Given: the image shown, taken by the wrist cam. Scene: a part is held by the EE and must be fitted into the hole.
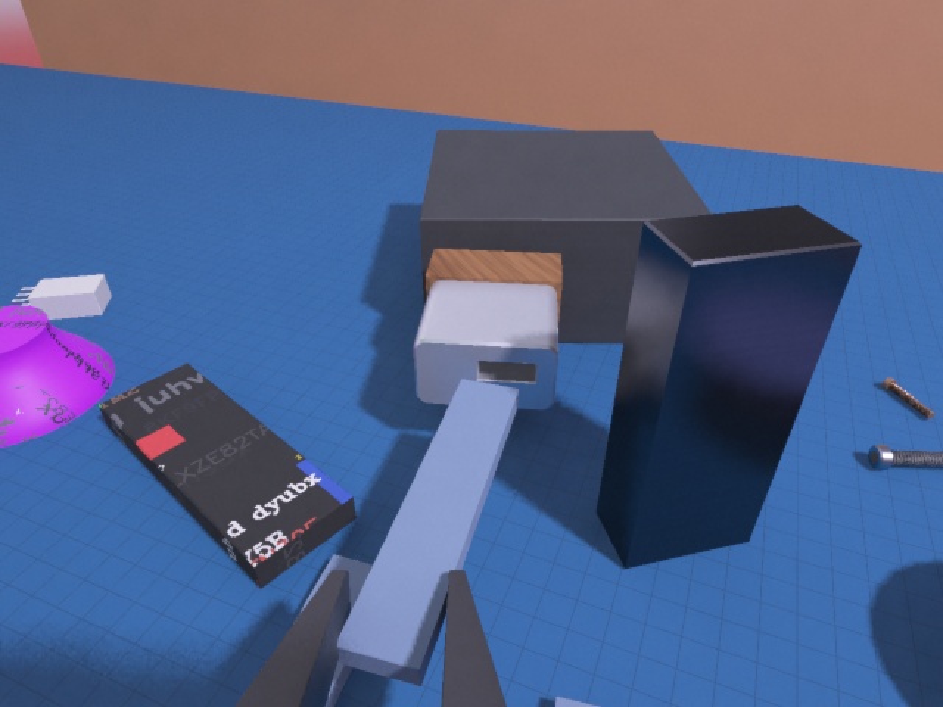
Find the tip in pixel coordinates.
[490, 391]
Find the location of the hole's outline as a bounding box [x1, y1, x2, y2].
[477, 361, 536, 382]
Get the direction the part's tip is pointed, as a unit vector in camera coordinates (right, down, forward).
[0.27, -0.57, 0.78]
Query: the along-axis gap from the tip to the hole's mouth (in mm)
10.5 mm
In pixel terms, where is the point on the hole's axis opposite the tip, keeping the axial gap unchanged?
[505, 394]
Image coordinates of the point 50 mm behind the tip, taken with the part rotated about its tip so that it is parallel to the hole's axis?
[474, 535]
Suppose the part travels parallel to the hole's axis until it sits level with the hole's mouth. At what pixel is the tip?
[492, 369]
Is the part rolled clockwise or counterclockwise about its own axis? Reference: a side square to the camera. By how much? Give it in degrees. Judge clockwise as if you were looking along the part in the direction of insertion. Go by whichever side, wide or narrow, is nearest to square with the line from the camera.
Counterclockwise, 16 degrees
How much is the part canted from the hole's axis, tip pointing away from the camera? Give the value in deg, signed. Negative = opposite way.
-1
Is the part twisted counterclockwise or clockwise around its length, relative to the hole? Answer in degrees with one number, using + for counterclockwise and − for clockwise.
0
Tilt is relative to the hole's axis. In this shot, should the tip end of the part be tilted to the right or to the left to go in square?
It should be tilted to the left.
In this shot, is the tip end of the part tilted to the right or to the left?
It's tilted to the right.
